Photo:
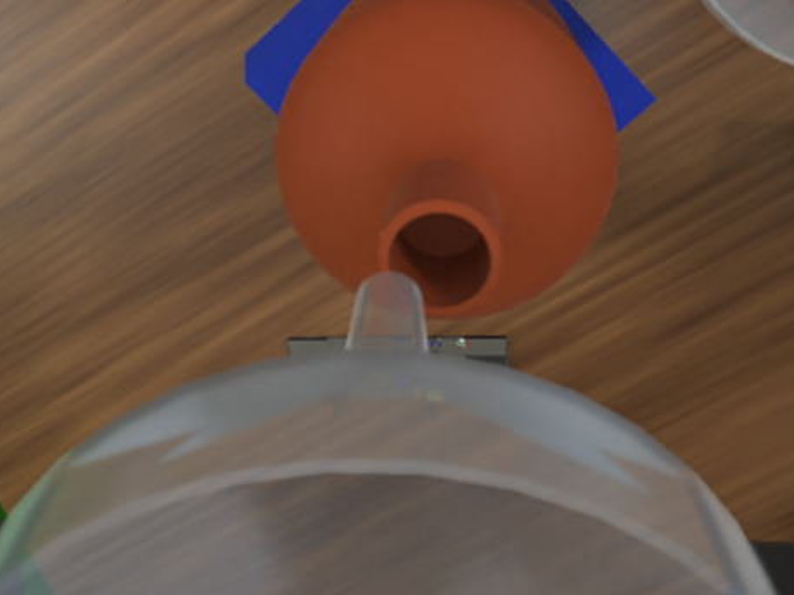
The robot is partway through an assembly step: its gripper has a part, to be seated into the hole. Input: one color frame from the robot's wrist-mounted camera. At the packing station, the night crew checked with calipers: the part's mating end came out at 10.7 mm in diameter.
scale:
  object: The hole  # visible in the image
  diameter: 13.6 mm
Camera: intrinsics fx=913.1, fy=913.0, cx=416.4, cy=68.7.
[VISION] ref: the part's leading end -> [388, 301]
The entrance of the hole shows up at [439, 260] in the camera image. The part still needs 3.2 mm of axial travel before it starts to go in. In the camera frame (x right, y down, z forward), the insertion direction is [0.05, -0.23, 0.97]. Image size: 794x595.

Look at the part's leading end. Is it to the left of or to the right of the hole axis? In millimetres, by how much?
6.0 mm left
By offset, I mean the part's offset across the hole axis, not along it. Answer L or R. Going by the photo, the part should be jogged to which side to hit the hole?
R
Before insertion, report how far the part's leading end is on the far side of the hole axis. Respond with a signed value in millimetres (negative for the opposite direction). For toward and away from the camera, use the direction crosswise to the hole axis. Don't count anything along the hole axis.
+5.0
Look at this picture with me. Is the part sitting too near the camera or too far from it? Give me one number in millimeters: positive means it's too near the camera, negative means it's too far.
-5.0 mm
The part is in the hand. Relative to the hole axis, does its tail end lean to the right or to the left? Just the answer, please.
right
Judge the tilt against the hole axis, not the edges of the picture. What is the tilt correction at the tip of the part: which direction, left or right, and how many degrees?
Right, 3°
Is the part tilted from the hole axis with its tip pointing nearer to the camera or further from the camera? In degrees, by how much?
1° nearer
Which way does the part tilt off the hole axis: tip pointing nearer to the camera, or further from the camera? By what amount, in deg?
1° nearer
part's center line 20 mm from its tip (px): [385, 394]
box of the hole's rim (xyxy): [388, 212, 491, 307]
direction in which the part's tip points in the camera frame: [-0.01, -0.25, 0.97]
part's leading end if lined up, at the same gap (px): [439, 271]
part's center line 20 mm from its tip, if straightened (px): [374, 389]
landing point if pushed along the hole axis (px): [390, 290]
